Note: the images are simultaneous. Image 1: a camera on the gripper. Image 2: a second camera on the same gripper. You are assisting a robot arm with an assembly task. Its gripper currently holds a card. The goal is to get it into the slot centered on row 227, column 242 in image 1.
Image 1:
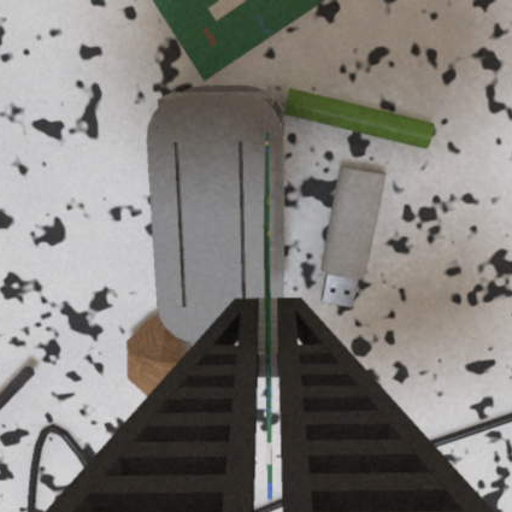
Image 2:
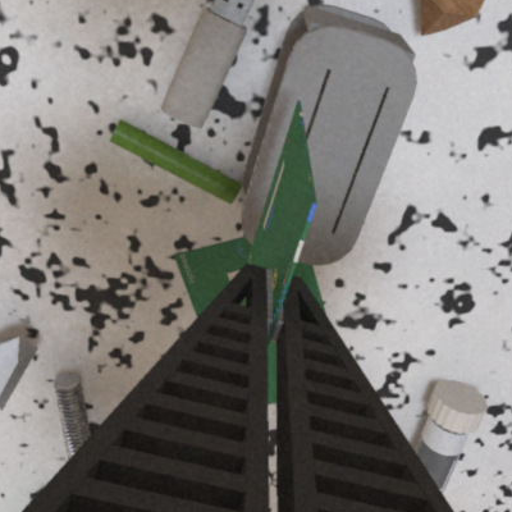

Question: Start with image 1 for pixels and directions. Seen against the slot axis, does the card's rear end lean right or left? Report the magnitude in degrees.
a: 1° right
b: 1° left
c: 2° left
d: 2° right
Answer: d
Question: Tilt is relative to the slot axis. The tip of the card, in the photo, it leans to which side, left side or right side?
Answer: left
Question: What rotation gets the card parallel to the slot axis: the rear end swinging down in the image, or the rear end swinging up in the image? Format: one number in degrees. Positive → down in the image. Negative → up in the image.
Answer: -3
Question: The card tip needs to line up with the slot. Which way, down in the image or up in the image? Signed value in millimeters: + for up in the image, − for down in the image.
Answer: -6
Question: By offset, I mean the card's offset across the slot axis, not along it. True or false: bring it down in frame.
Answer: True
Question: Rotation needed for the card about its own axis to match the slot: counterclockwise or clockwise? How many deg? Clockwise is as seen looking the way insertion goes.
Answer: 0°
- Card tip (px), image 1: (268, 227)
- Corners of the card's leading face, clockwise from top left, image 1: (265, 136), (268, 136), (270, 309), (267, 309)
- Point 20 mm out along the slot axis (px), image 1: (238, 244)
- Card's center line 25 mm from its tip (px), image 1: (268, 256)
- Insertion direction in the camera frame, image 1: [0.02, -0.33, 0.94]
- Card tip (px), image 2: (272, 184)
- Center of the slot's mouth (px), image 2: (303, 147)
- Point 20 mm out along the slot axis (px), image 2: (306, 170)
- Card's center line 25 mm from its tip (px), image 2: (273, 213)
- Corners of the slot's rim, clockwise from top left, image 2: (326, 71), (330, 73), (281, 216), (278, 216)
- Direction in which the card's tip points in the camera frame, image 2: [-0.01, -0.43, 0.90]
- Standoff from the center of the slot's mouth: 23 mm
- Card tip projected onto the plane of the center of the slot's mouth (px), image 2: (271, 157)
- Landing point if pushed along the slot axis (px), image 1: (270, 208)
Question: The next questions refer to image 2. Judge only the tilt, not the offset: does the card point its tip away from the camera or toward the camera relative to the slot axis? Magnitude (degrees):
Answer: Away, 3°
